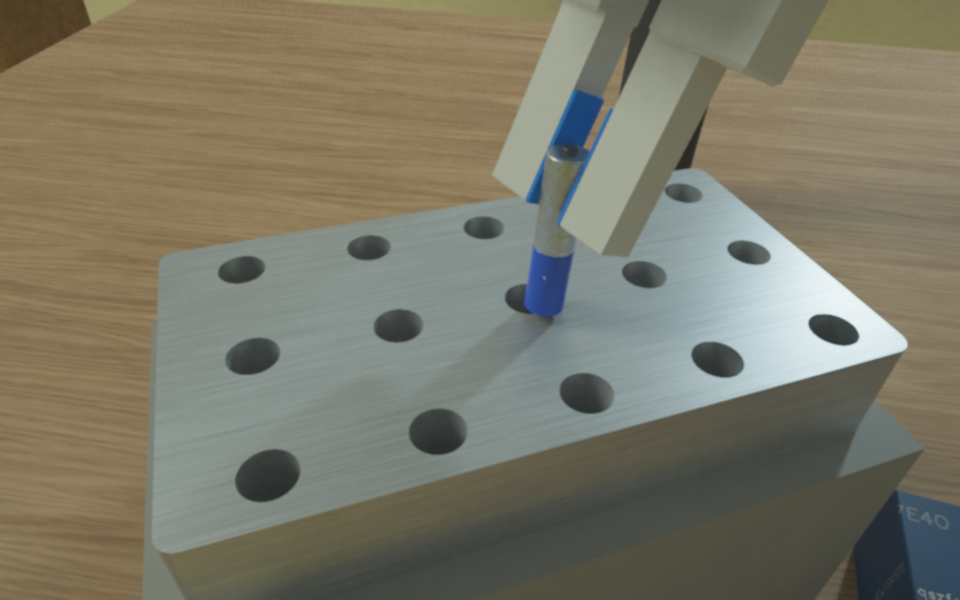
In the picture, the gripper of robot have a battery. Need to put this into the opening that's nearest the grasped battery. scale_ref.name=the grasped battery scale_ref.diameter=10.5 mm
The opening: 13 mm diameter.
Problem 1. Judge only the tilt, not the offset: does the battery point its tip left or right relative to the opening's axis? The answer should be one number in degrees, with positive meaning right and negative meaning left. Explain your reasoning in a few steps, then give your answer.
Tip at [543, 305]
30 mm back along its center line: [560, 206]
If it were straight, that would be at [554, 208]
The difference has a component of 5.9 px right
At about 4.22 px/mm, that's 5.9 / 4.22 = 1.4 mm
Its rear end leans asin(1.4 / 30) = 3° that way, so its tip points left
So: -3
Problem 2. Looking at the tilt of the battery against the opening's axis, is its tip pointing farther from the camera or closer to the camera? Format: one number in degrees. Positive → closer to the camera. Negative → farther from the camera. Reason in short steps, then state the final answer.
Tip at [543, 305]
30 mm back along its center line: [560, 206]
If it were straight, that would be at [554, 208]
The difference has a component of 2.7 px farther from the camera
At about 2.23 px/mm, that's 2.7 / 2.23 = 1.2 mm
Its rear end leans asin(1.2 / 30) = 2° that way, so its tip points closer to the camera
So: 2
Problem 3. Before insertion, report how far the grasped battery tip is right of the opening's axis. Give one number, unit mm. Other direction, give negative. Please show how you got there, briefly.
Tip at [543, 305], opening at [528, 298]
Gap along the axis ≈ 2.1 mm
Pushed straight in, it lands at [543, 311]
Its miss has a component of 16.2 px right
Scale that way ≈ 3.7 px/mm
Offset = 16.2 / 3.7 = 4.4 mm
So: 4.4
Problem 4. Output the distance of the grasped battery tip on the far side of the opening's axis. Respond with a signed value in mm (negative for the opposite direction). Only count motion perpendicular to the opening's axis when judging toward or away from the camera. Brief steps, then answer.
Tip at [543, 305], opening at [528, 298]
Gap along the axis ≈ 2.1 mm
Pushed straight in, it lands at [543, 311]
Its miss has a component of 11.0 px closer to the camera
Scale that way ≈ 2.37 px/mm
Offset = 11.0 / 2.37 = 4.6 mm
So: -4.6
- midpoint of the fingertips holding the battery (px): [555, 215]
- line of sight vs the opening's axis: 50 deg
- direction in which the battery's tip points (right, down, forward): [-0.08, 0.78, 0.62]
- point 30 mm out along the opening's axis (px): [536, 204]
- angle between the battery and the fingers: 21 deg
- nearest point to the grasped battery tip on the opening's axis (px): [528, 292]
